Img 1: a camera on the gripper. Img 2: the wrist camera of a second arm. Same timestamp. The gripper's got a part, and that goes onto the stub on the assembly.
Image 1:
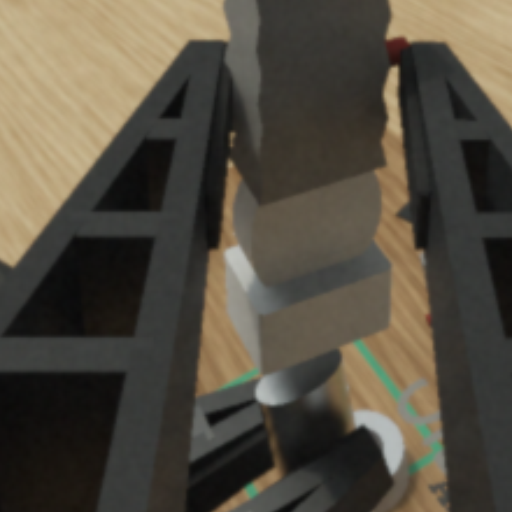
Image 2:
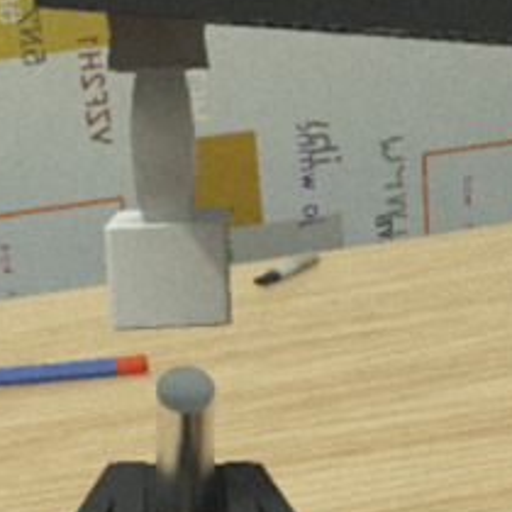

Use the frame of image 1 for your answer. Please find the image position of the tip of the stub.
(299, 374)

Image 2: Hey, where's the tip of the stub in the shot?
(185, 388)

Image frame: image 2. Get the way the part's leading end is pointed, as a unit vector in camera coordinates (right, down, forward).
[0.05, 0.99, 0.16]

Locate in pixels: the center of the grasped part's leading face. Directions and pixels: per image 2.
(174, 312)

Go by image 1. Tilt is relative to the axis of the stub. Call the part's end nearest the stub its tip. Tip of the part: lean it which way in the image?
Right

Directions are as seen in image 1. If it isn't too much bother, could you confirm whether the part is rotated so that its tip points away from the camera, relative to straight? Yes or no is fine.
No

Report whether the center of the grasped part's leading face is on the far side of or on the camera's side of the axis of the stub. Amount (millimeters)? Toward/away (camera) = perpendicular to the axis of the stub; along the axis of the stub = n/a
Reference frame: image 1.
2 mm to the far side

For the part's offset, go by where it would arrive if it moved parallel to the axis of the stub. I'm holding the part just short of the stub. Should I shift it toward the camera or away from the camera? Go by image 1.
I should shift it toward the camera.

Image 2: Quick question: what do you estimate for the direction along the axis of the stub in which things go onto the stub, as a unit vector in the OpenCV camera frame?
[0.00, 0.94, 0.33]

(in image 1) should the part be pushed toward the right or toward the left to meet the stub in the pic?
toward the left

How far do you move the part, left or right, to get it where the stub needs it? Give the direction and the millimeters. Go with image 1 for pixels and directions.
3 mm left

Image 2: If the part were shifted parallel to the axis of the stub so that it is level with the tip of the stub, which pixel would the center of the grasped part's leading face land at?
(174, 376)

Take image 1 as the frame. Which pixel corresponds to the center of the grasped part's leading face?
(308, 319)

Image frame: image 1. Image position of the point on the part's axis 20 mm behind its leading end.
(307, 191)

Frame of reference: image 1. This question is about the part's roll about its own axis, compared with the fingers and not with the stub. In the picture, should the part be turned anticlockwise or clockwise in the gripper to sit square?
clockwise

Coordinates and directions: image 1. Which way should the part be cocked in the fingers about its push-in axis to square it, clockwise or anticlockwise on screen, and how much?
clockwise, 25°

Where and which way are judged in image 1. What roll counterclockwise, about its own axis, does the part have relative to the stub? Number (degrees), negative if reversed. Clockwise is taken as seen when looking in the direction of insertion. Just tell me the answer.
-2

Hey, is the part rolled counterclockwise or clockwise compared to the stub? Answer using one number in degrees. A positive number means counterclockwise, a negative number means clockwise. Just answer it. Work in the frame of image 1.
-2

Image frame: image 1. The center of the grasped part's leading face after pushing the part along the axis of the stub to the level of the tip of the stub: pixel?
(316, 355)

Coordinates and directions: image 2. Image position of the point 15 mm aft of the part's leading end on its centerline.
(166, 164)

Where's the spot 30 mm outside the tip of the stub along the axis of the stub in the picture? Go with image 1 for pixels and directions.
(261, 209)

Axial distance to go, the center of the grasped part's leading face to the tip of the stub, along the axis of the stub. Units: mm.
7 mm

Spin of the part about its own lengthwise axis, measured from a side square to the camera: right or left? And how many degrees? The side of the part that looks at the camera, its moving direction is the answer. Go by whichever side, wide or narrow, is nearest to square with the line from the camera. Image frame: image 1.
25 deg right
